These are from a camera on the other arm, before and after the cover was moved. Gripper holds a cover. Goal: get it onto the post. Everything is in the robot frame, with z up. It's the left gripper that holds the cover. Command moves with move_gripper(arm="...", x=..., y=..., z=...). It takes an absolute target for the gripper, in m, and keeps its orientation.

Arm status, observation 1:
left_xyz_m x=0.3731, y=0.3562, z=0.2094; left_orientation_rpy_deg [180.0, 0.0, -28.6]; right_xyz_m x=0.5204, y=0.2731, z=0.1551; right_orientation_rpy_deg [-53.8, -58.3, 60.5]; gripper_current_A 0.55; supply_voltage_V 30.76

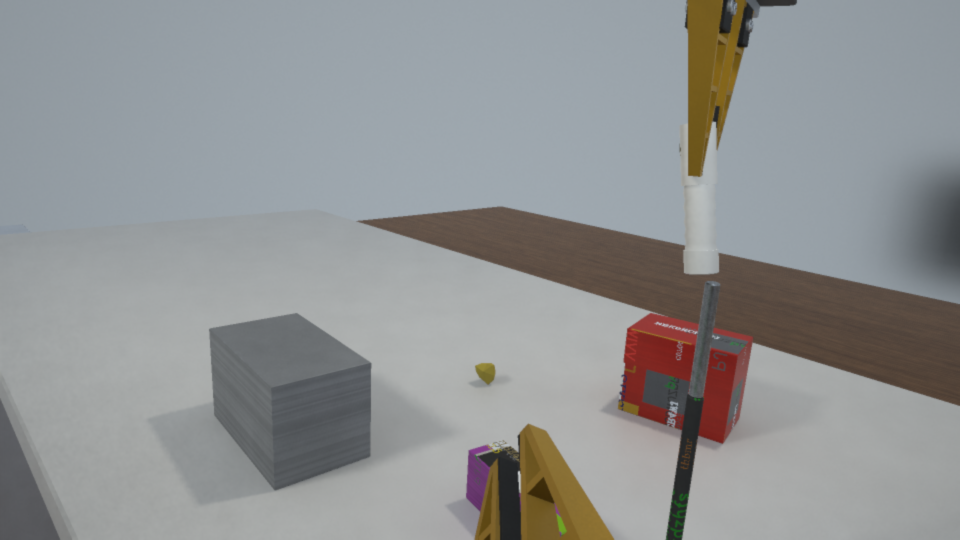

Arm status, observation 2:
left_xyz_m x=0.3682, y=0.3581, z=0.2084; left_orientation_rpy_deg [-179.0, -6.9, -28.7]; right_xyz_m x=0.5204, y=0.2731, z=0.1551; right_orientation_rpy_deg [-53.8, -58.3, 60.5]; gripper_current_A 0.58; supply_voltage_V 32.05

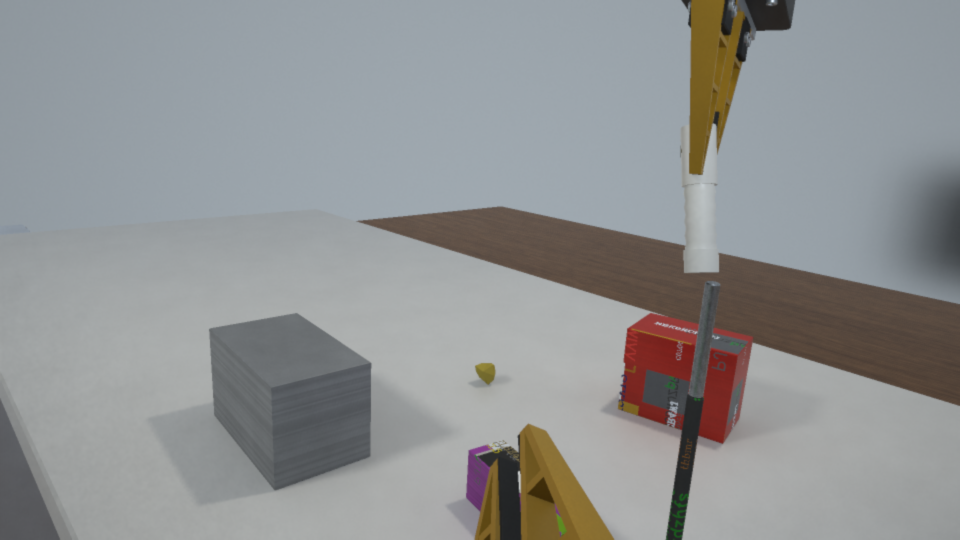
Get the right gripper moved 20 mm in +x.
move_gripper(arm="right", x=0.5404, y=0.2731, z=0.1551)
